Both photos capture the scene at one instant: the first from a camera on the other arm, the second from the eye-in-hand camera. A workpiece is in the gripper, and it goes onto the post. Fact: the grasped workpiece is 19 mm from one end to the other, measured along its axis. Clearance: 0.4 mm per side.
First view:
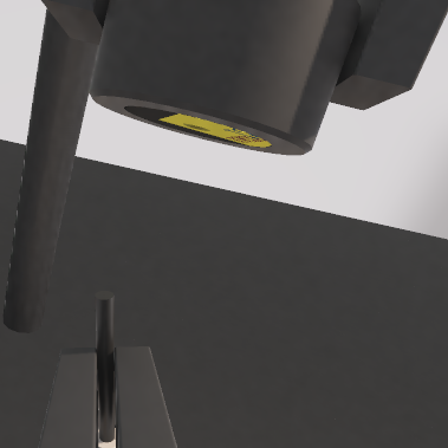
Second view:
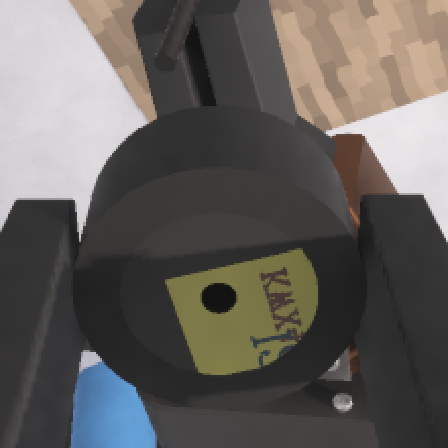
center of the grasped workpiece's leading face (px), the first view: (196, 127)
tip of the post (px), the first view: (104, 295)
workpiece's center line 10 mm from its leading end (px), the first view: (215, 62)
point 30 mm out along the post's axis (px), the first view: (101, 147)
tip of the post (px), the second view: (164, 63)
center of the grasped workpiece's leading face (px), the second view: (217, 221)
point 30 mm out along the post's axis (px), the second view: (116, 184)
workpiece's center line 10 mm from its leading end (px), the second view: (218, 258)
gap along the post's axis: 34 mm
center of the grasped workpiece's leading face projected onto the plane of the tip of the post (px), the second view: (258, 76)
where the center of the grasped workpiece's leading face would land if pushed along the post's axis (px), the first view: (182, 303)
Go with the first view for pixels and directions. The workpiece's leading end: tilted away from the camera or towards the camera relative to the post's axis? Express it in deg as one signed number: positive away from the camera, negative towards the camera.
-16
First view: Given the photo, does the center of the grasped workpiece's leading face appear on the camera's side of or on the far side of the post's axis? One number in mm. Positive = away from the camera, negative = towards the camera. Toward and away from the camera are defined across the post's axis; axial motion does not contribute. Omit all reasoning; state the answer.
-3
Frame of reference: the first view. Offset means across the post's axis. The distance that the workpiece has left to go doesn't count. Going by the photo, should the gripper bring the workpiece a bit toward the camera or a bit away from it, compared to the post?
A bit away from the camera, 3 mm.
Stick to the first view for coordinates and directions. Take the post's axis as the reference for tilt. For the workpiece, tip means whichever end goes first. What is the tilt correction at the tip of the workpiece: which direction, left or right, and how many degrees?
Right, 14°
